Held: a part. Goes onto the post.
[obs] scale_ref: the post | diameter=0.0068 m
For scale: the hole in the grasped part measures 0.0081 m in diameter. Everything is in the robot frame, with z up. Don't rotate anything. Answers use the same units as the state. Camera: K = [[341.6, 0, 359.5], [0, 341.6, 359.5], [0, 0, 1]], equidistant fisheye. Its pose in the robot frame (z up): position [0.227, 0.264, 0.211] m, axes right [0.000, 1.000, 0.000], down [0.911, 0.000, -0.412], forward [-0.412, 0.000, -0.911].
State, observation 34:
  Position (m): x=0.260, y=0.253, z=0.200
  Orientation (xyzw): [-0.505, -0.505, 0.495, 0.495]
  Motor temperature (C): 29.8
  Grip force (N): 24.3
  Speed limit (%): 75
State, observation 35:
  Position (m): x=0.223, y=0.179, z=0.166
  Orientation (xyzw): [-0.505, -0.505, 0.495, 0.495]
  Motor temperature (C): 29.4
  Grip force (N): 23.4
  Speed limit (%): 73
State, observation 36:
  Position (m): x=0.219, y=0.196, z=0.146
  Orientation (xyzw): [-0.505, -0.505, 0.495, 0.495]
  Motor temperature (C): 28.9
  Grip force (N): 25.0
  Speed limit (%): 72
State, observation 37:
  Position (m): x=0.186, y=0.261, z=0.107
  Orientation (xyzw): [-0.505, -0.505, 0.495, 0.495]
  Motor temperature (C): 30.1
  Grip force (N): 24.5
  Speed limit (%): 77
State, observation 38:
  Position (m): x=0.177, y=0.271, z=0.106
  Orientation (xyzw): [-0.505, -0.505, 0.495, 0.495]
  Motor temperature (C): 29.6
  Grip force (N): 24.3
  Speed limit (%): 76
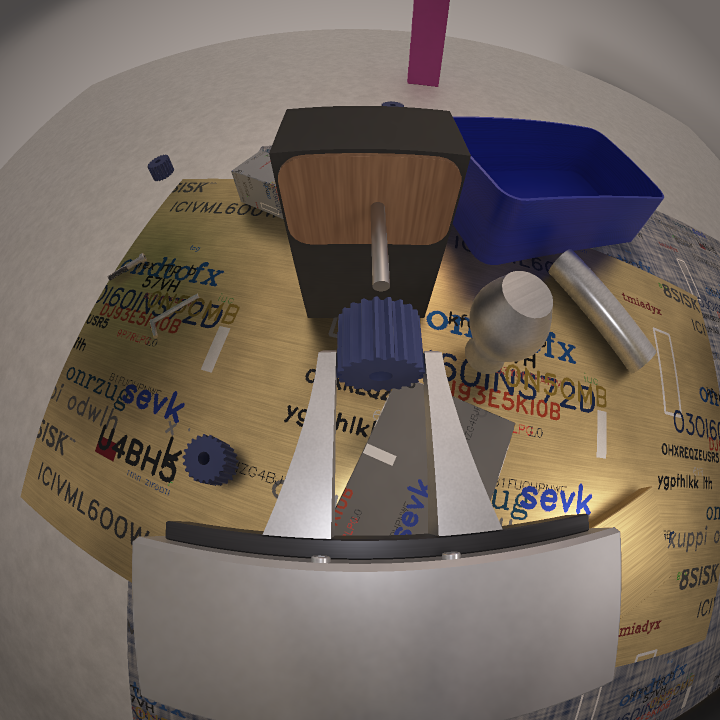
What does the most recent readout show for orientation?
[-0.505, -0.505, 0.495, 0.495]

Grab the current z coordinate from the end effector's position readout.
0.106

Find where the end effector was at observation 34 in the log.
x=0.260, y=0.253, z=0.200

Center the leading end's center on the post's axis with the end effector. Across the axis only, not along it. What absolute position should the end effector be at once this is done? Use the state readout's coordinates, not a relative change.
x=0.177, y=0.272, z=0.106
